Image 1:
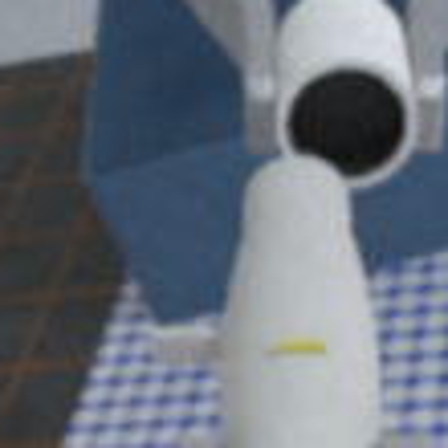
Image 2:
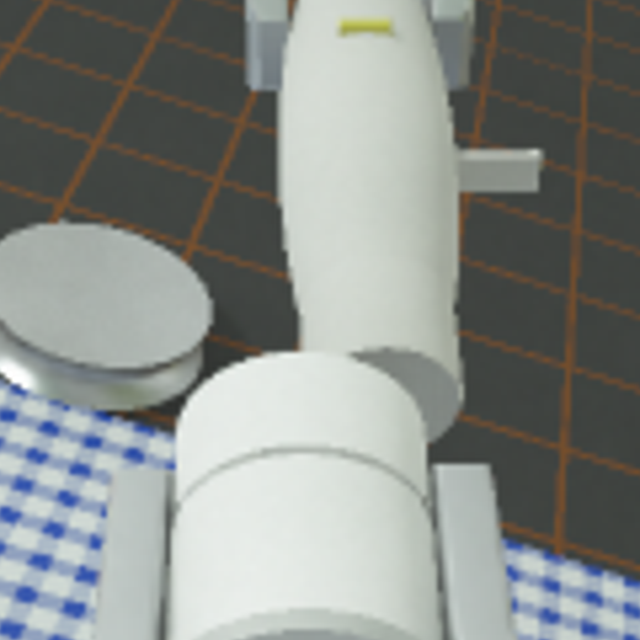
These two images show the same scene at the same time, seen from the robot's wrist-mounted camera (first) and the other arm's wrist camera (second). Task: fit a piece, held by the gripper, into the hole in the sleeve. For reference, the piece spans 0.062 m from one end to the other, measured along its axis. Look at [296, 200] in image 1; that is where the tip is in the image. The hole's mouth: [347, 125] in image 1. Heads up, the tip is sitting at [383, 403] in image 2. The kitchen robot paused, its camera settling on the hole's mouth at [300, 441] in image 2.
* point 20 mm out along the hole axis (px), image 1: [353, 203]
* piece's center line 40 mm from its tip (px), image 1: [300, 395]
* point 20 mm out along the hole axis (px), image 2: [298, 270]
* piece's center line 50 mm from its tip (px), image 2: [360, 62]
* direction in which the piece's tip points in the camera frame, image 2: [0.02, 0.75, -0.66]
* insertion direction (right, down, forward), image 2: [0.02, 0.75, -0.66]
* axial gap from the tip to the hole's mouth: 9 mm
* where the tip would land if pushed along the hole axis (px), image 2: [388, 488]
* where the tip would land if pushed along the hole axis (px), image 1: [296, 164]
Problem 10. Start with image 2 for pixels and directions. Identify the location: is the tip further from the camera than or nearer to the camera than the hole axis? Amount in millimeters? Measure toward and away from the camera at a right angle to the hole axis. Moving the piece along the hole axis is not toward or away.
further, 6 mm
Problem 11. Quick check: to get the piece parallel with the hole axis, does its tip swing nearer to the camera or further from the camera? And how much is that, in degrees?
0 deg
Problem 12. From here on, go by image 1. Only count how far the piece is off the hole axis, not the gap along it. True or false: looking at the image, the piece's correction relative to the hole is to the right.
True
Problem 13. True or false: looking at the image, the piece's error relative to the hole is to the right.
False
